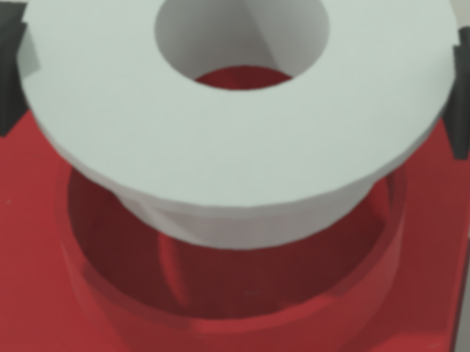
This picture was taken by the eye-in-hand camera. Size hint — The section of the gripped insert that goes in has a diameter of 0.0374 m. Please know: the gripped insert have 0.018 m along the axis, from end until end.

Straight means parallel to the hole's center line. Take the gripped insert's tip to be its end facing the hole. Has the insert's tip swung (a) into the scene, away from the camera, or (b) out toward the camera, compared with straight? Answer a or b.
a
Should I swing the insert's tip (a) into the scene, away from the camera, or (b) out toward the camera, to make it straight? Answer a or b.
b
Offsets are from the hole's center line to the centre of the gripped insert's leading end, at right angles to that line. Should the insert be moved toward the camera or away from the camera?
toward the camera
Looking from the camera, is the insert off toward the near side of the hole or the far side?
Far side
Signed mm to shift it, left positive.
2 mm
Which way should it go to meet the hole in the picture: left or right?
Left
